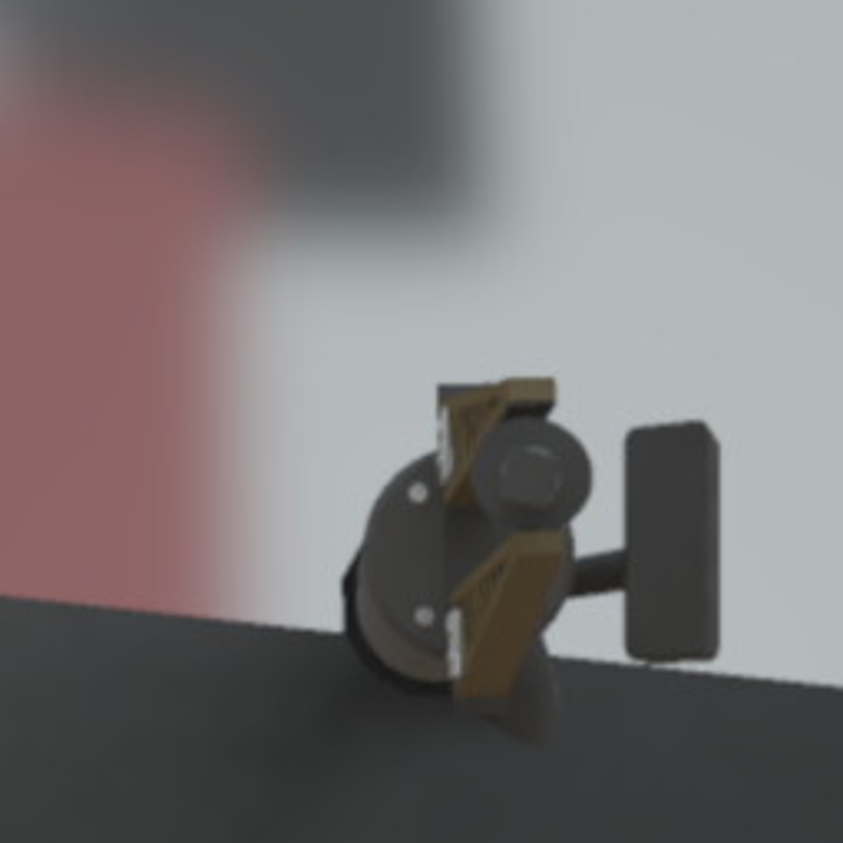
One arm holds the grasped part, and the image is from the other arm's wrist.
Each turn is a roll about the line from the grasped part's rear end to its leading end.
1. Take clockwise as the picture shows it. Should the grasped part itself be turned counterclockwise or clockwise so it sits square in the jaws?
counterclockwise

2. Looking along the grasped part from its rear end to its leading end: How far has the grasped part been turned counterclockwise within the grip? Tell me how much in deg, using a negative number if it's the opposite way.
19

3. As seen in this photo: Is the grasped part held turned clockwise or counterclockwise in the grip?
clockwise
